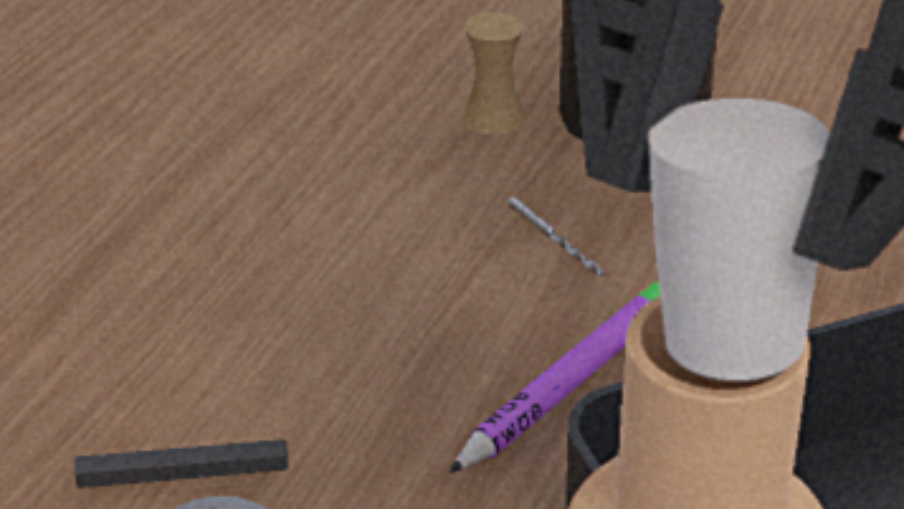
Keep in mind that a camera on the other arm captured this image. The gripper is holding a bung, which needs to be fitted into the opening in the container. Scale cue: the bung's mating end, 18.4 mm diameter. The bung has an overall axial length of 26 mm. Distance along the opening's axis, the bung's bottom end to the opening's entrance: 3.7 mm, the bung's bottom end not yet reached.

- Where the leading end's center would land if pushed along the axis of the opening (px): (732, 365)
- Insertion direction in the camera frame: [-0.07, 0.81, 0.59]
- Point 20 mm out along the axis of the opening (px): (732, 199)
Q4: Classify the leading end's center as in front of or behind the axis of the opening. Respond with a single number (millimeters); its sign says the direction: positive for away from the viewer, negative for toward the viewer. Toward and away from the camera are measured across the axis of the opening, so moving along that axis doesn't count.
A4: -4.5
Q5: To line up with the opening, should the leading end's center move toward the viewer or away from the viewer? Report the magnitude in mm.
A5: Away, 4.5 mm
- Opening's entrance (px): (718, 339)
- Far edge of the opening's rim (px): (723, 292)
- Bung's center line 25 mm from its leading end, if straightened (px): (754, 157)
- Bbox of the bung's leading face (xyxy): [666, 303, 804, 379]
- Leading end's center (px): (735, 340)
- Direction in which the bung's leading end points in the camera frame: [0.00, 0.86, 0.51]
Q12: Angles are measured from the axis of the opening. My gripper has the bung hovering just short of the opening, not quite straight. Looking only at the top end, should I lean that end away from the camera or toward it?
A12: Toward the camera.
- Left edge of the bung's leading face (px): (666, 337)
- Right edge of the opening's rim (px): (795, 347)
